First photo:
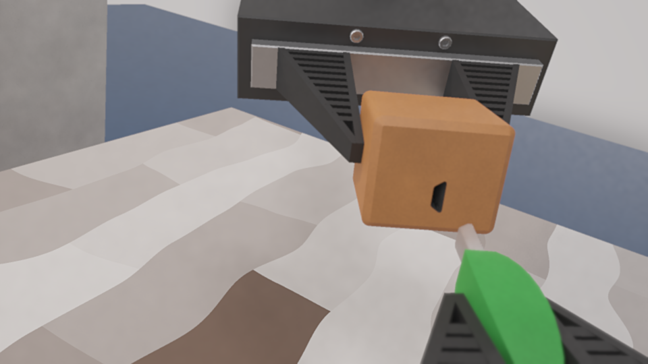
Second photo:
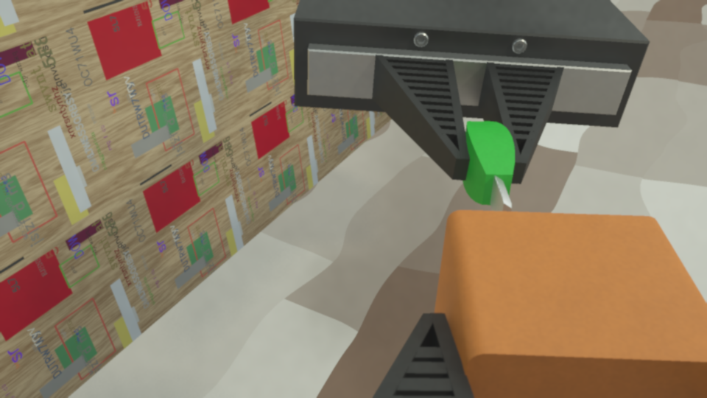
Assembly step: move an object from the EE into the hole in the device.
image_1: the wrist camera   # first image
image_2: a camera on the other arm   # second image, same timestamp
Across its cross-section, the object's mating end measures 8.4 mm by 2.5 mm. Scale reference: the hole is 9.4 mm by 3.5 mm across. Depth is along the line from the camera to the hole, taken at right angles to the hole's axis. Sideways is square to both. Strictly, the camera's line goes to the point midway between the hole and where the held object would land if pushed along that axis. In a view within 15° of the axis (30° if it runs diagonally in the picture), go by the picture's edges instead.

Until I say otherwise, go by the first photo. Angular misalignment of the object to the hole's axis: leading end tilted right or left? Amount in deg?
right, 4 degrees
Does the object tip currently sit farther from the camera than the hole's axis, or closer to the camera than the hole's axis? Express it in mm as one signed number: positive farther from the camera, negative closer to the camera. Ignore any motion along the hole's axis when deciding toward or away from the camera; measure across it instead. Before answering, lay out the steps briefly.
The first photo: leading end at (461, 235), hole at (438, 196)
The second photo: leading end at (506, 215), hole at (525, 286)
Let g be the gap along the axis, d the offset away from the first photo's camera, and s the offset to the right in the first photo
s ≈ 0.0 mm
In the first photo it looks 10.4 mm out along the axis: 0.45 g + 0.9 d = 10.4
In the second photo it looks 17.1 mm out along the axis: 0.73 g - 0.36 d + 0.58 s = 17.1
Solving: g = 23.4 mm, d = -0.1 mm
Final answer: -0.1
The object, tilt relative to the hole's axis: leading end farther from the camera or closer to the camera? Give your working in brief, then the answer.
If it were straight, the object would be seen about 31° from end-on
It's seen about 36° from end-on
Its rear end leans 36 - 31 = 5° farther from the camera, so its leading end points closer to the camera
Final answer: closer
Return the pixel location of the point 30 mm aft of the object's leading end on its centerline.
(501, 325)
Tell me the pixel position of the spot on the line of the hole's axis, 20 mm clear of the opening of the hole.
(457, 229)
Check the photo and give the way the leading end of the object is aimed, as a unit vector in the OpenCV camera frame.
[-0.02, -0.46, 0.89]
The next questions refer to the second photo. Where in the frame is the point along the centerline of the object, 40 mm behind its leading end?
(480, 144)
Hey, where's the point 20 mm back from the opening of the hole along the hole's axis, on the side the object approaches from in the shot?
(508, 225)
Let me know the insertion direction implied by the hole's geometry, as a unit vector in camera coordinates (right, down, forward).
[-0.04, 0.60, -0.80]
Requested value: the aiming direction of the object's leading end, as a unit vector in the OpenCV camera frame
[-0.04, 0.50, -0.86]
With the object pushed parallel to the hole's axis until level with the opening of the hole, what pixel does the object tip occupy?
(525, 286)
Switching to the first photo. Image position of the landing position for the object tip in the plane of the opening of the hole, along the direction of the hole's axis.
(438, 196)
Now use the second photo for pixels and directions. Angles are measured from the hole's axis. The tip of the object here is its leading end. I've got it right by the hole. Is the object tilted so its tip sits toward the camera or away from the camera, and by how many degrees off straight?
Tip toward the camera, 6°
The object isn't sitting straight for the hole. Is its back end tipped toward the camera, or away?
Away
